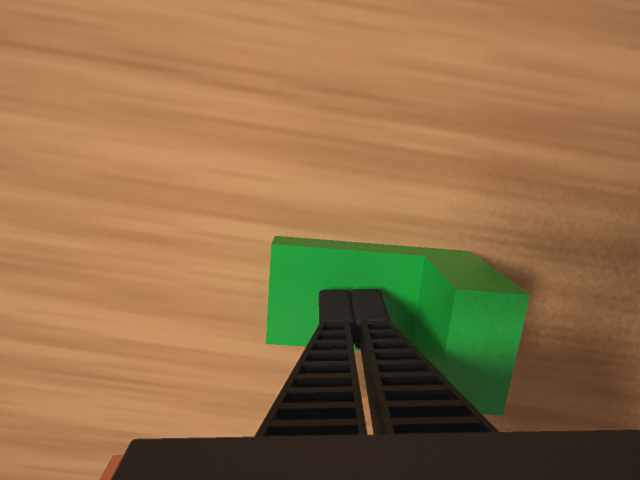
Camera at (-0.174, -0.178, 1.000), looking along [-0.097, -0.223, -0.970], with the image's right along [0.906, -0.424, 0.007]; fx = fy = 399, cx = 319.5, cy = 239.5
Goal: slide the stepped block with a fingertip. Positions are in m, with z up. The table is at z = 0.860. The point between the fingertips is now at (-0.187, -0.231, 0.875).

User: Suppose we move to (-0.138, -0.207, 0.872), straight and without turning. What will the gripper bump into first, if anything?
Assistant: The stepped block

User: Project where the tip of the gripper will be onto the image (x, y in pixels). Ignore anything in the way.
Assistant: (458, 174)

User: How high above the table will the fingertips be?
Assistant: 0.012 m

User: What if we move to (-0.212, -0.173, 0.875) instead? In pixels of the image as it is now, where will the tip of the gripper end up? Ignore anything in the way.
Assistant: (199, 177)

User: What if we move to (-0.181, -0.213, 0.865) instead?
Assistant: (340, 241)

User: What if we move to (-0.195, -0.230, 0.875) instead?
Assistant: (327, 311)

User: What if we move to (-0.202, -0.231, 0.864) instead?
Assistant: (308, 307)
